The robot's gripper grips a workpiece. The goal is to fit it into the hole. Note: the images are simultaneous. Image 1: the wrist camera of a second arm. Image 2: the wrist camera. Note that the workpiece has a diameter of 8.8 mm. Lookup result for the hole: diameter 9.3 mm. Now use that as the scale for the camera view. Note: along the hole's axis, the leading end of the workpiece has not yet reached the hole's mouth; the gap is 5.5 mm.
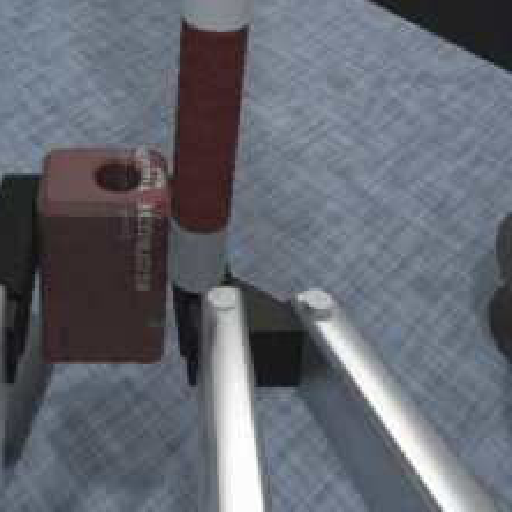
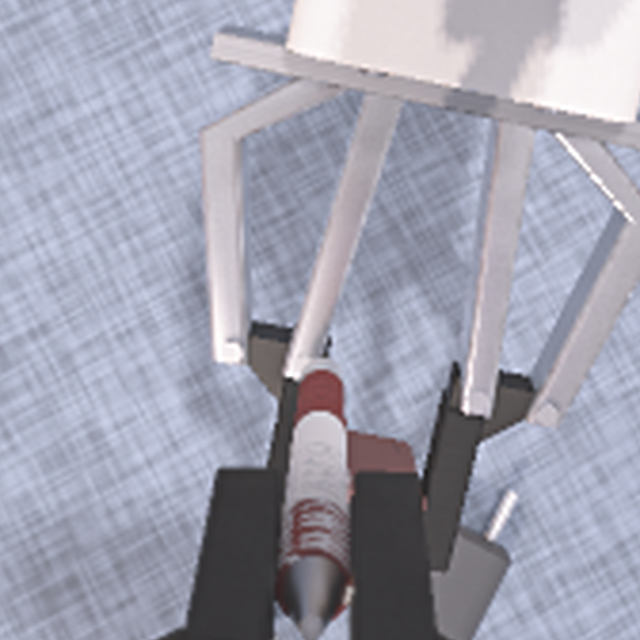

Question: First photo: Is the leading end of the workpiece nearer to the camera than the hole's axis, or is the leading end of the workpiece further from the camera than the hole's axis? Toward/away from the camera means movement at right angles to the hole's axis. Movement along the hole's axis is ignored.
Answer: nearer
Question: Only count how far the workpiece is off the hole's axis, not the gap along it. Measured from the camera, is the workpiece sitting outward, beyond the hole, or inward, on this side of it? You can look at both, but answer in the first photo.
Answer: Inward
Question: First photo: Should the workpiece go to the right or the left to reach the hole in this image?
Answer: The left
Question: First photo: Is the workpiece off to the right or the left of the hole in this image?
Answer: The right
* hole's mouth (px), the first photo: (118, 174)
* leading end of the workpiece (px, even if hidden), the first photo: (195, 275)
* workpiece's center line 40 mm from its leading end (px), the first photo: (213, 45)
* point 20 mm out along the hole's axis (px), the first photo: (120, 86)
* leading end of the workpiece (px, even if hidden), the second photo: (322, 377)
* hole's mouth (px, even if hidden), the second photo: (346, 526)
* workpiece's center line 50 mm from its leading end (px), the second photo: (319, 447)
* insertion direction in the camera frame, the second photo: [-0.04, -0.05, 1.00]
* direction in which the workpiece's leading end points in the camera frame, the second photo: [-0.04, -0.05, 1.00]
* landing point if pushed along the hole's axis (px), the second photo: (322, 371)
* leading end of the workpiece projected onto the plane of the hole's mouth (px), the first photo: (193, 301)
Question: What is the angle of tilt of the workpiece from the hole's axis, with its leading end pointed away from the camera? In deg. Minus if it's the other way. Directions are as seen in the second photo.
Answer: 0
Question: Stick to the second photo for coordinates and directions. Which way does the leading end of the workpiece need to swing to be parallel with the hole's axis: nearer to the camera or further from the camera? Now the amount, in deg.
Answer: 0°
